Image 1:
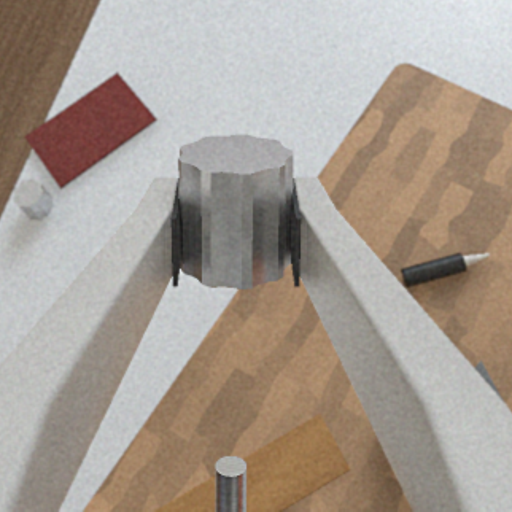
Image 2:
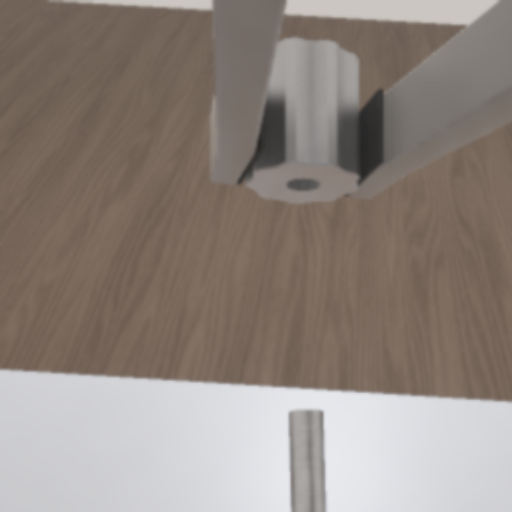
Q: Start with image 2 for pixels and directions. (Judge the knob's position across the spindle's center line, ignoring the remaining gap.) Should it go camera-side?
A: Yes.

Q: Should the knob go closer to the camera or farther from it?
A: Closer

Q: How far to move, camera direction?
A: 1.1 mm toward the camera.

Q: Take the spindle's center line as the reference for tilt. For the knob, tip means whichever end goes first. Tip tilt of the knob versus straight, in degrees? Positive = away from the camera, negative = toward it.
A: +4°

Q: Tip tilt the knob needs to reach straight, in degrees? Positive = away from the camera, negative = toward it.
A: -4°

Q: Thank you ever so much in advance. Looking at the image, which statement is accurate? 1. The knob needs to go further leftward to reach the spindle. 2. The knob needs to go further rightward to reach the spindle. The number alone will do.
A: 1

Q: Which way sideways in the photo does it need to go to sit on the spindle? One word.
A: left
